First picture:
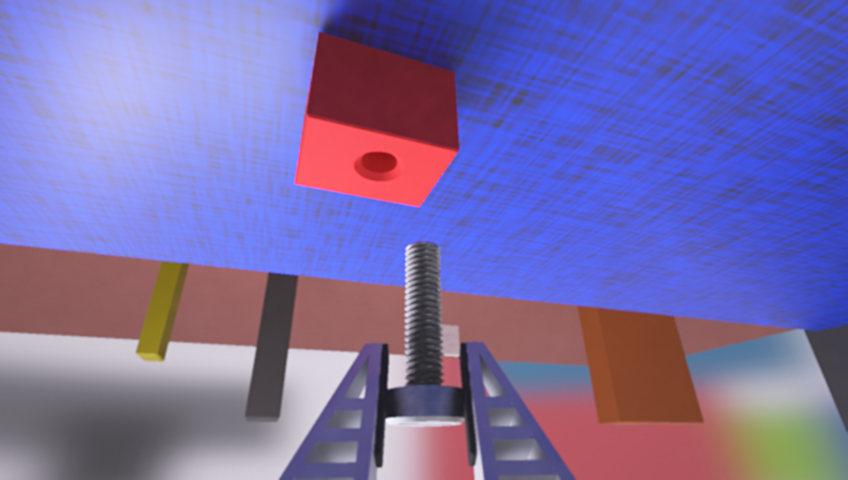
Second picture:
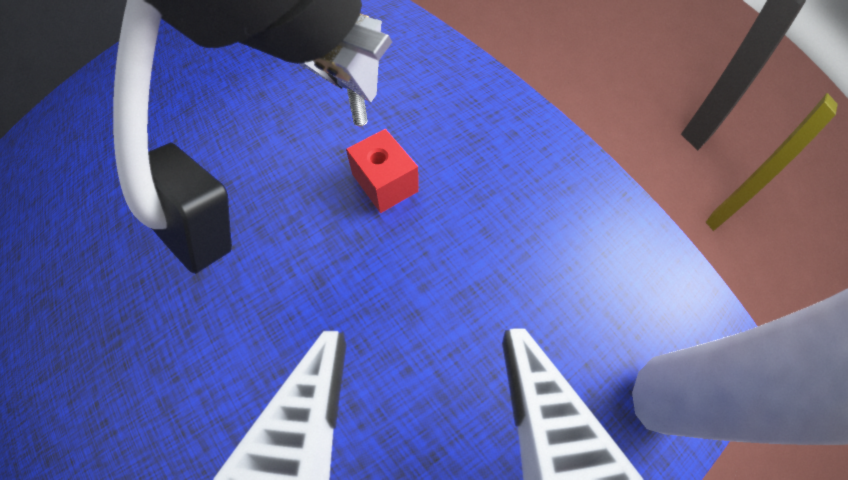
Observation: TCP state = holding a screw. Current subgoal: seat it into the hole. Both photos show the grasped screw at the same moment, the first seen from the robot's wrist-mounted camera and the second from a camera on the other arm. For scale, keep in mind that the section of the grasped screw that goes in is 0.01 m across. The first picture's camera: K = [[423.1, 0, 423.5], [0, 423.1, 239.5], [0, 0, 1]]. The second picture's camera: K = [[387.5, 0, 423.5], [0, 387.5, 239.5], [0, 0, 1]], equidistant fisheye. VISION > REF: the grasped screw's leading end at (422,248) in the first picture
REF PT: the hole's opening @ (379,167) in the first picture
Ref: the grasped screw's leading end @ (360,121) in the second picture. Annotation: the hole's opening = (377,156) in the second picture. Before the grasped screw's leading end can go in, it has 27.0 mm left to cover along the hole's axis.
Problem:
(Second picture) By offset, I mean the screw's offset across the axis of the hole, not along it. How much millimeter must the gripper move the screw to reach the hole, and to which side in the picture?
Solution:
8 mm to the right
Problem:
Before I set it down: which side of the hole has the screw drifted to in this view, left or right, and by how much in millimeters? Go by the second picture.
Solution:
Left, 8 millimeters
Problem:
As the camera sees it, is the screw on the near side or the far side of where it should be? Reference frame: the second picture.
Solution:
the far side
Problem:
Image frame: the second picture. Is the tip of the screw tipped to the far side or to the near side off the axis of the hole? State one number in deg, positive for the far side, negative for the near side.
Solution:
0
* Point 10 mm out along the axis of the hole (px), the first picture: (377,194)
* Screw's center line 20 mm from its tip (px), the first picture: (423,317)
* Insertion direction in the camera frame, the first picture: [-0.01, -0.89, 0.45]
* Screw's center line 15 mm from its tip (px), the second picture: (357,105)
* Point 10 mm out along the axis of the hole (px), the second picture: (376,147)
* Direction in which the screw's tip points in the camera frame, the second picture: [0.00, 0.44, 0.90]
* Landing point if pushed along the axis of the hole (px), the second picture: (365,146)
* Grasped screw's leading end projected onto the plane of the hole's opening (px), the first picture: (421,170)
